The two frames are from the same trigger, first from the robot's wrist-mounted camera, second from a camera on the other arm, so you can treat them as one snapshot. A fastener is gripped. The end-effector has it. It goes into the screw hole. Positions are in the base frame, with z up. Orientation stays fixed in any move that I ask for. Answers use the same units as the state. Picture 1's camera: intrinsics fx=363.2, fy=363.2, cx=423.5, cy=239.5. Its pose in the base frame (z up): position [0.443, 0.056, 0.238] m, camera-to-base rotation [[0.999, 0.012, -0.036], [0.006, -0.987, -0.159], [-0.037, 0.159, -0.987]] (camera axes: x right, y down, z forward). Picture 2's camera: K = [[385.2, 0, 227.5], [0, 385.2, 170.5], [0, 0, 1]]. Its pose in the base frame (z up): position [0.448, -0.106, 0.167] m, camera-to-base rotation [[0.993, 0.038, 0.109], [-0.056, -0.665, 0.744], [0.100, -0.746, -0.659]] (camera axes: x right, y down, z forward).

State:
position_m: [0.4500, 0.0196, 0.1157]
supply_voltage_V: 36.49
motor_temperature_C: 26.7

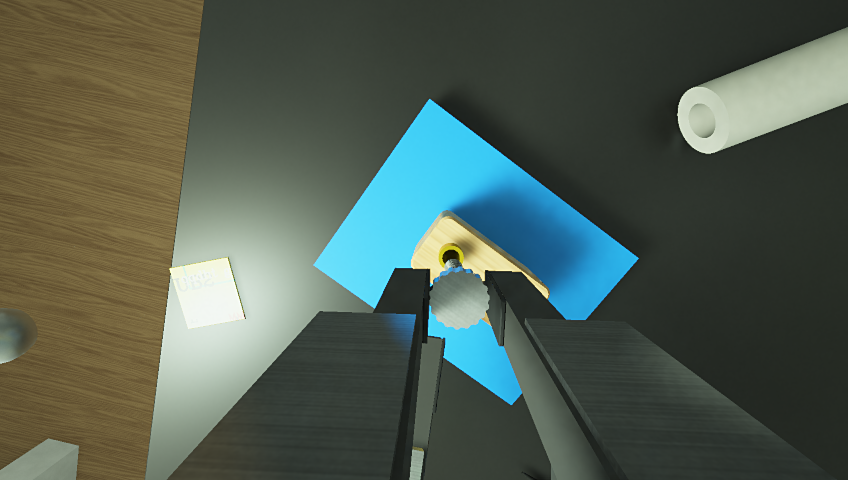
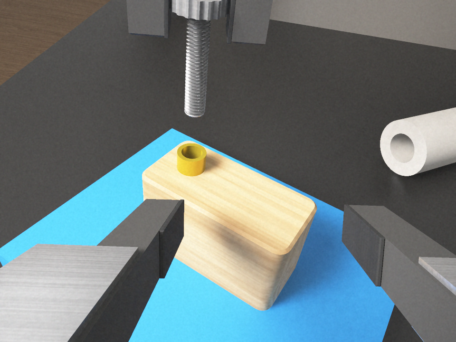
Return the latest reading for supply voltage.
36.49 V

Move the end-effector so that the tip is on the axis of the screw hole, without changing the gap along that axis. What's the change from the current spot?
[-0.0003, -0.0001, 0.0000]
